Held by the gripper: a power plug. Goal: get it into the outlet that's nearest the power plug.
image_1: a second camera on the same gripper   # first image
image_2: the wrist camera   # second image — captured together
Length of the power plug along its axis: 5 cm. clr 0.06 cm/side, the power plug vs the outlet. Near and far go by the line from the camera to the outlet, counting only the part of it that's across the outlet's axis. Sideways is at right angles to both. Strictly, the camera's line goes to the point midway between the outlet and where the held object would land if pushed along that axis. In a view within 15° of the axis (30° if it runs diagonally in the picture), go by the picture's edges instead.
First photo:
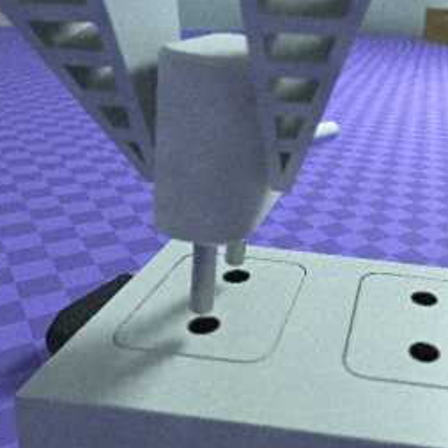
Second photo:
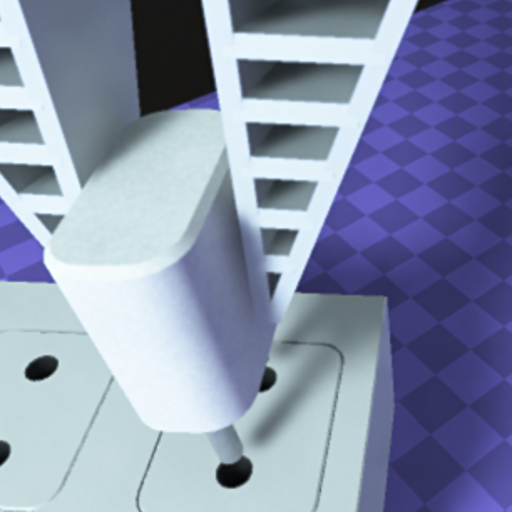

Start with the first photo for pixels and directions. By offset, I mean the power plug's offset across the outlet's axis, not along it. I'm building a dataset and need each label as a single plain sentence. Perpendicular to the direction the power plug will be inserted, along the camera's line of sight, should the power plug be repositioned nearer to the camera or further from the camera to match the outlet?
It should be repositioned further from the camera.

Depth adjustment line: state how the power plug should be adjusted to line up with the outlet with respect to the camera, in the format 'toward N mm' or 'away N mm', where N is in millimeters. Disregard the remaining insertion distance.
away 0.9 mm

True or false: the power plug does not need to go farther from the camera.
False

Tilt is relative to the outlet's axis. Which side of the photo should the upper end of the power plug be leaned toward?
The left.
